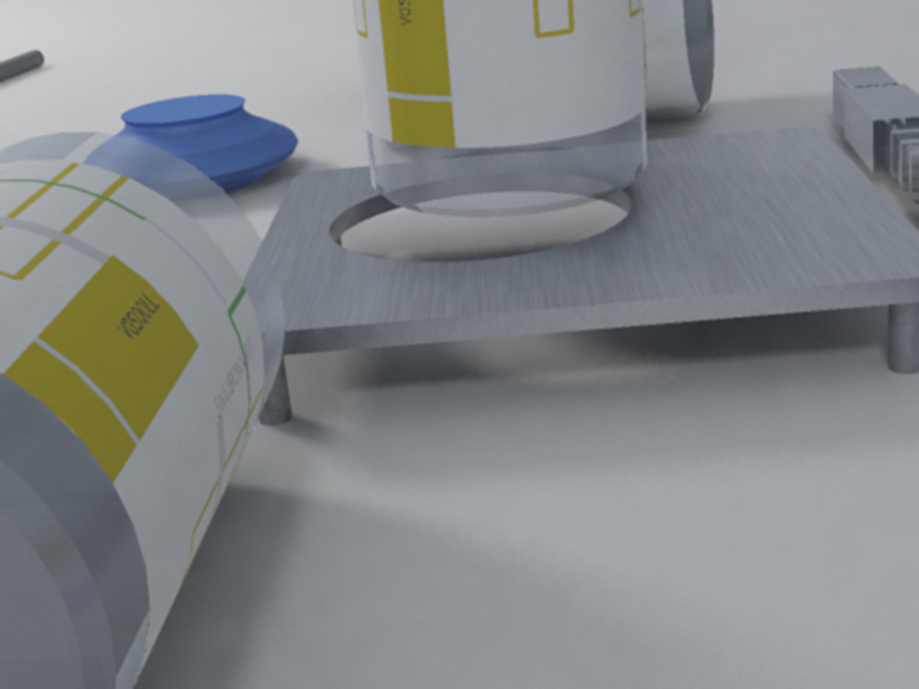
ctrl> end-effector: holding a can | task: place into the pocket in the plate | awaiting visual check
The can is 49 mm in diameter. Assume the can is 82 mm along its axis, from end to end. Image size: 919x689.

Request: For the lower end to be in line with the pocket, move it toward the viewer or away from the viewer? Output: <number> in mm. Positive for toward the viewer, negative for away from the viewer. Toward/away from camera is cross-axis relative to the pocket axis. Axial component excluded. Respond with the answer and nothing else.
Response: 11.3
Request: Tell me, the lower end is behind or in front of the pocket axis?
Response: Behind
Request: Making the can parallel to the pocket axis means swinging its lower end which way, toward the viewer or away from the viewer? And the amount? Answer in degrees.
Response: Toward, 1°
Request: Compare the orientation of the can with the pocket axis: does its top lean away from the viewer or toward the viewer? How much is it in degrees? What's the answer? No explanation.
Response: Toward, 1°
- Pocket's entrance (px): (479, 213)
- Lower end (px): (509, 179)
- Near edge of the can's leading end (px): (513, 215)
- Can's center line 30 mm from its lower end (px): (497, 9)
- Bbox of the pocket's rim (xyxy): [329, 172, 631, 261]
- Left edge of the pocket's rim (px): (329, 227)
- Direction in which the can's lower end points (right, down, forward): [0.08, 0.93, 0.37]
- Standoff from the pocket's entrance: 2.5 mm
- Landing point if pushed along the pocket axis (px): (510, 192)
